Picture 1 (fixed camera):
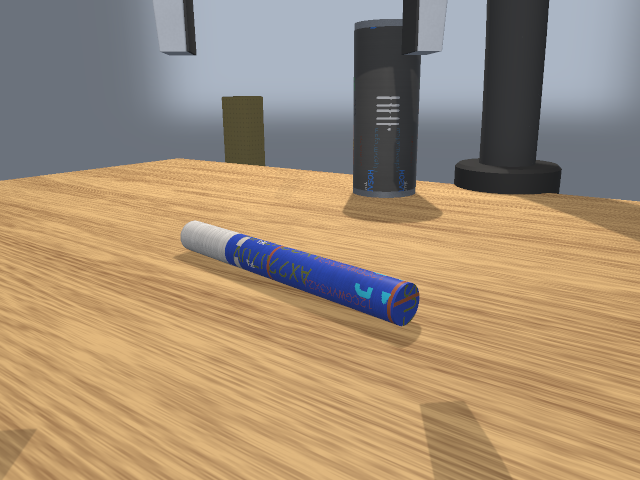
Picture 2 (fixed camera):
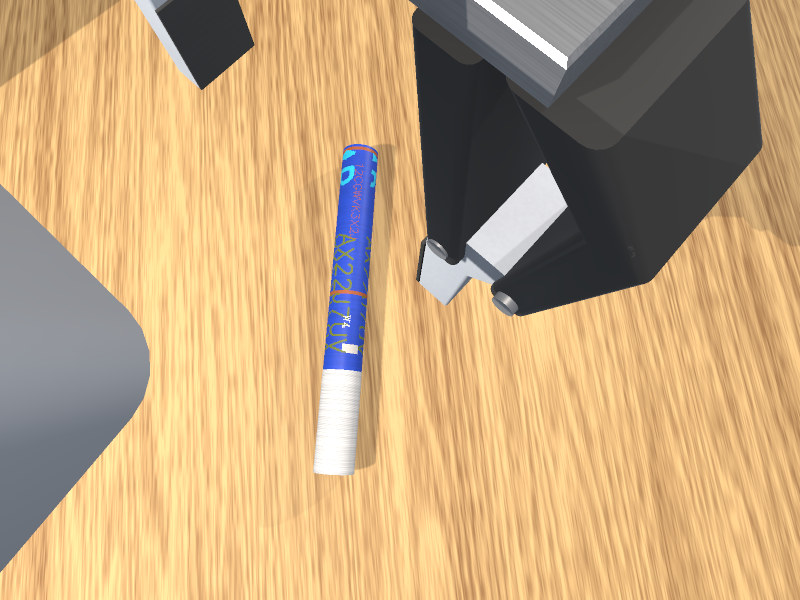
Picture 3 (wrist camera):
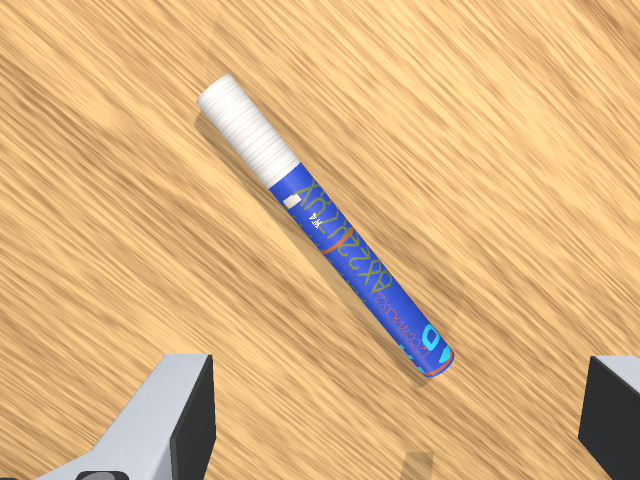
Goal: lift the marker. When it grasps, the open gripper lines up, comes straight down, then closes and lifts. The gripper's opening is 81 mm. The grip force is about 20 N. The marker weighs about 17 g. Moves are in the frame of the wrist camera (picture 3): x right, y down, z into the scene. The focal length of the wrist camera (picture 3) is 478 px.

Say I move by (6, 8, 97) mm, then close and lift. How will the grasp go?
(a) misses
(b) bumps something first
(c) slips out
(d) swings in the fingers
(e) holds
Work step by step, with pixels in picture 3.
Open fingertips: (280, 340) and (472, 340)
Their height above the table: 4 mm
Way in: clear.
The fingers overlap it by 12 mm from their tips.
Width at the pads: 29 mm
Once gripped, the pads press on it head-on.
Weight: about 17 g
Center of mass: (333, 234), 59 mm horizontally from the middle of where it's gripped
The pads can hold that.
Answer: e

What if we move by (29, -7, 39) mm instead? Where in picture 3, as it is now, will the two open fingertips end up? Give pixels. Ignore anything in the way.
(341, 332) and (609, 333)

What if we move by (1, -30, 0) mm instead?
(219, 257) and (588, 259)

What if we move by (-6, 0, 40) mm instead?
(224, 353) and (491, 354)

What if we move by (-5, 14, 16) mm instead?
(208, 431) and (527, 432)

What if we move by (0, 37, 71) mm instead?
(257, 433) and (477, 433)

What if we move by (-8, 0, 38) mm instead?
(217, 355) and (488, 356)
